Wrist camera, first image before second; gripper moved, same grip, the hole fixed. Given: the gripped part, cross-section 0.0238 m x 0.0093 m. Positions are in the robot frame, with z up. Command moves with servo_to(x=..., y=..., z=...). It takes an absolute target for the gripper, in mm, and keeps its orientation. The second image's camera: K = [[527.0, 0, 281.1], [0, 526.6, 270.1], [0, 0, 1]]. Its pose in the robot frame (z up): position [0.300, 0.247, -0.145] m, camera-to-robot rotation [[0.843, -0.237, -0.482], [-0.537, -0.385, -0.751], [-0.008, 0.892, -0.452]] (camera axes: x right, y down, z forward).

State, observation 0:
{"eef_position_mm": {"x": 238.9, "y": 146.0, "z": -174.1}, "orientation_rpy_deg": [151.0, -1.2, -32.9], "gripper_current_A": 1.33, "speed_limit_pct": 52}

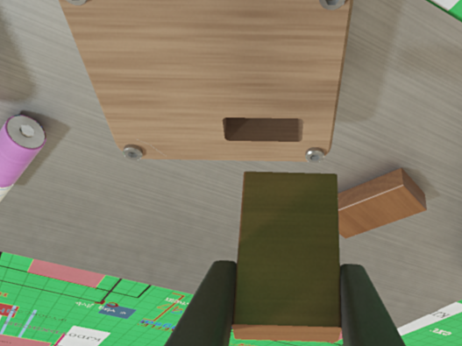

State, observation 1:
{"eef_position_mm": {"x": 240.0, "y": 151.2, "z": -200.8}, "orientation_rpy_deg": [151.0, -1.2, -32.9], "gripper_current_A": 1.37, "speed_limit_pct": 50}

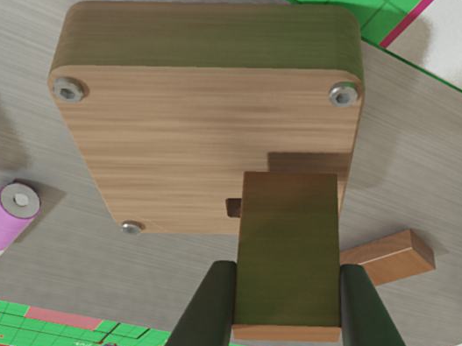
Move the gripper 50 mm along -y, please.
servo_to(x=240.0, y=101.2, z=-200.8)
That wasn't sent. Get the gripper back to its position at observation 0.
servo_to(x=238.9, y=146.0, z=-174.1)
